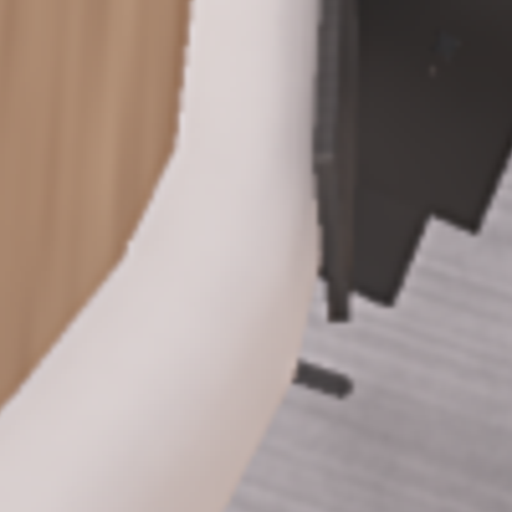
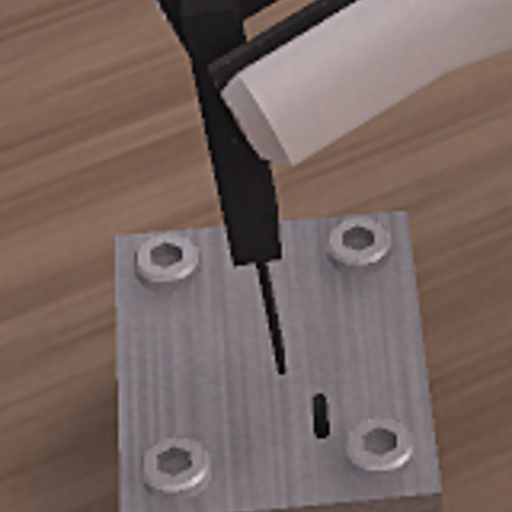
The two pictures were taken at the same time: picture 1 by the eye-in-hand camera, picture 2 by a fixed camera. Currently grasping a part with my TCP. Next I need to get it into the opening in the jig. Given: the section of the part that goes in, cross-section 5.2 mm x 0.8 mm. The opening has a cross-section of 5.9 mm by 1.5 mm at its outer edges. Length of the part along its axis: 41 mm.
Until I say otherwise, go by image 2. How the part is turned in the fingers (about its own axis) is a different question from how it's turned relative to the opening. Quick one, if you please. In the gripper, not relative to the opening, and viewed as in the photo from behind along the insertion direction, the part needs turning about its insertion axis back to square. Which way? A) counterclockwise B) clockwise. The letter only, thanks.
A
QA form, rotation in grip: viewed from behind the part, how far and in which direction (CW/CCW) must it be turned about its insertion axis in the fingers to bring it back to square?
21° CCW
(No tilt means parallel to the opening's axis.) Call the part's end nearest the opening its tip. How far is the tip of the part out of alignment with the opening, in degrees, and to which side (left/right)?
3 degrees, right
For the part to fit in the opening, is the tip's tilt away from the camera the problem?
No
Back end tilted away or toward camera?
away
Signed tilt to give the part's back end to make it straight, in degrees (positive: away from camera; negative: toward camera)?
-14°
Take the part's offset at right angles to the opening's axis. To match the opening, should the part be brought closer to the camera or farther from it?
Closer
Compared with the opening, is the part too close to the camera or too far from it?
Too far
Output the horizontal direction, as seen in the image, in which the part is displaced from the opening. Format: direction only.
left
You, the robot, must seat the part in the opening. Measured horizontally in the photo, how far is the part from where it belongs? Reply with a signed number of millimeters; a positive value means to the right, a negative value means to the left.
-3.2 mm
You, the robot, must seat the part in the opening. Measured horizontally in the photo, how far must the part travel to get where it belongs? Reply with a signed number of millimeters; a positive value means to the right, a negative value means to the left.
+3.2 mm
